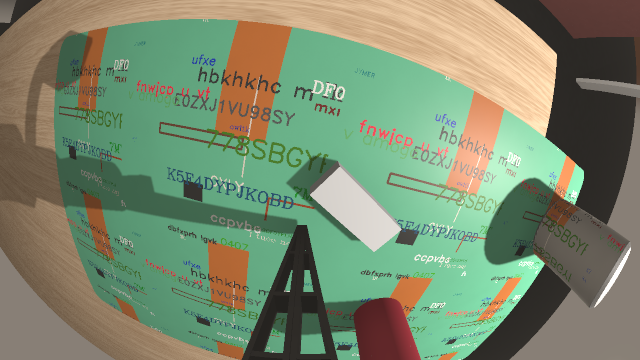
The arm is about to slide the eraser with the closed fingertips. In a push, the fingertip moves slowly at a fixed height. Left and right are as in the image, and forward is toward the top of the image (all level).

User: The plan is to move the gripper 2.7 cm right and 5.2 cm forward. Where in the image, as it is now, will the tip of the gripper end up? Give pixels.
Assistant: [346, 153]

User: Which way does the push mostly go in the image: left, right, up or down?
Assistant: up

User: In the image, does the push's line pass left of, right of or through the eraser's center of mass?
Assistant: Left of it

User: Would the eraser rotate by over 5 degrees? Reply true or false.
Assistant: true

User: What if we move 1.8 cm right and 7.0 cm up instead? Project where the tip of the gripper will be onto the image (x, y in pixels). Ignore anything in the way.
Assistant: [338, 320]

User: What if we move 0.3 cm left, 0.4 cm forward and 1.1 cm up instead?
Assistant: [296, 237]

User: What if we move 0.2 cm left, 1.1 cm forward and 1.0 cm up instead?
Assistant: [297, 226]

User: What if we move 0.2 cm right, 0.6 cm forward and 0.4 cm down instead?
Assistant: [305, 221]

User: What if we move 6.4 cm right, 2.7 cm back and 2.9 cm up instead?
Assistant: [402, 288]
